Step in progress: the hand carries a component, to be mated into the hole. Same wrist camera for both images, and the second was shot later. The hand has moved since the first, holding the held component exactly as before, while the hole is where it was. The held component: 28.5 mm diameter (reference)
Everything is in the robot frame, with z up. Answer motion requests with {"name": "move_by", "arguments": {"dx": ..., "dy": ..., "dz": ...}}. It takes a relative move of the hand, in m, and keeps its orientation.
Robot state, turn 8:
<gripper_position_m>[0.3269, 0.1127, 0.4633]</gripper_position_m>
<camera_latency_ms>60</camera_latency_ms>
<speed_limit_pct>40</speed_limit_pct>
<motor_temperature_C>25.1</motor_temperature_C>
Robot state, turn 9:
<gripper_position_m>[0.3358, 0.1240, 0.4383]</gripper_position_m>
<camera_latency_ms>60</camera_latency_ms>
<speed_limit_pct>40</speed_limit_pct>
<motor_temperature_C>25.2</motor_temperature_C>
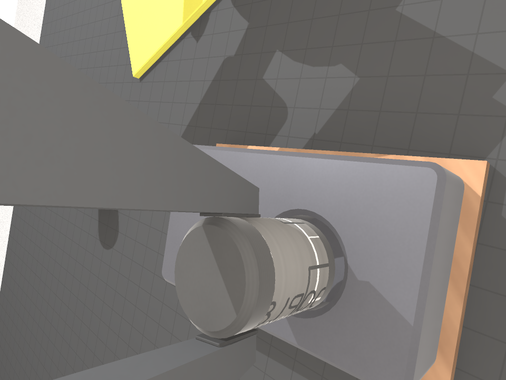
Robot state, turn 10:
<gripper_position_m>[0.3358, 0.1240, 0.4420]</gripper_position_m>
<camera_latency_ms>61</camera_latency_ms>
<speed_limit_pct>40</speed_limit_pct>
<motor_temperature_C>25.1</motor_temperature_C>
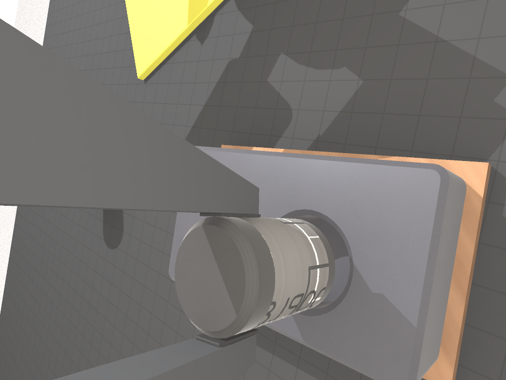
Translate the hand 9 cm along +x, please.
{"name": "move_by", "arguments": {"dx": 0.0900, "dy": 0.0000, "dz": 0.0000}}

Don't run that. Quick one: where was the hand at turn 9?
[0.3358, 0.1240, 0.4383]

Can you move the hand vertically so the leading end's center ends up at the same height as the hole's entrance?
{"name": "move_by", "arguments": {"dx": 0.0000, "dy": 0.0000, "dz": -0.0054}}

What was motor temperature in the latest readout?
25.1 C
